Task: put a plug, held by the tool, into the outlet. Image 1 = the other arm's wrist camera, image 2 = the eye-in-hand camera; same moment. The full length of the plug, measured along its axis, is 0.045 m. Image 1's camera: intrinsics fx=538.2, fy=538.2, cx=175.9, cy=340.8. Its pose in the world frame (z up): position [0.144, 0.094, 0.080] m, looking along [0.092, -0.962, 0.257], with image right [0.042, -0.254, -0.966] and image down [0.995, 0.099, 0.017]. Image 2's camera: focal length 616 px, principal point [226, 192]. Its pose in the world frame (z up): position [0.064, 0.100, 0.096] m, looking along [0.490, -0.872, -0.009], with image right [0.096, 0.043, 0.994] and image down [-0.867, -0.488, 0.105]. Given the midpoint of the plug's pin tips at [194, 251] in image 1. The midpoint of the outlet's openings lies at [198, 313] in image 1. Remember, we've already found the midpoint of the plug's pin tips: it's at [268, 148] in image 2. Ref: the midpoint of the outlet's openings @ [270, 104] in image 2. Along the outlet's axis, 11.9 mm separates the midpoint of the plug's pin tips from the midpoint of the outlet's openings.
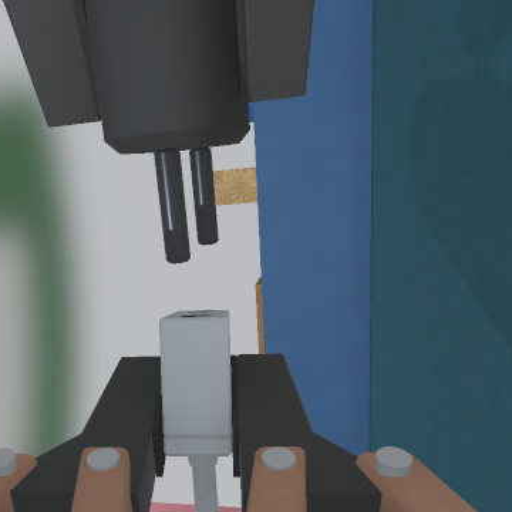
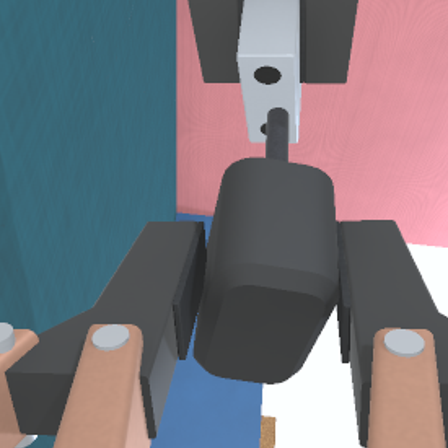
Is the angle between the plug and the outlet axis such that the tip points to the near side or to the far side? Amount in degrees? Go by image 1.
13° to the far side
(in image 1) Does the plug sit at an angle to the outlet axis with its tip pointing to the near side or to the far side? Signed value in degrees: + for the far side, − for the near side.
13
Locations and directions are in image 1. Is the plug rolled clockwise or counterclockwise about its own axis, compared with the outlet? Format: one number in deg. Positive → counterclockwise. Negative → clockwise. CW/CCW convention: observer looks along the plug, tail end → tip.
-15
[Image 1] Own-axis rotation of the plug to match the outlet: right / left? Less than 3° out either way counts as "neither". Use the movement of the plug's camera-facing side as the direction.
right
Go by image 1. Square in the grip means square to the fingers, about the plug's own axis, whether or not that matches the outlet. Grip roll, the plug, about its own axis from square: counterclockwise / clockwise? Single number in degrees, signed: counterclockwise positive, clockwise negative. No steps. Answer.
-15
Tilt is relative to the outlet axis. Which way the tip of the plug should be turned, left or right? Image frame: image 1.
It should be turned to the left.
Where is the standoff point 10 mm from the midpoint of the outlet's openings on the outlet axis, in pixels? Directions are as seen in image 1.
[197, 261]
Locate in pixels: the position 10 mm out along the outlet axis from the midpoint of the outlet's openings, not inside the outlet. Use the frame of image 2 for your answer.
[266, 141]
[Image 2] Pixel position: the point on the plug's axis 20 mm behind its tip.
[264, 220]
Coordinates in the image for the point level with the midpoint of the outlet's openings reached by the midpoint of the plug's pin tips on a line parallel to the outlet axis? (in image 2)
[271, 103]
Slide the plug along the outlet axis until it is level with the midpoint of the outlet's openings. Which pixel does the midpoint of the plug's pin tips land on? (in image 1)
[196, 313]
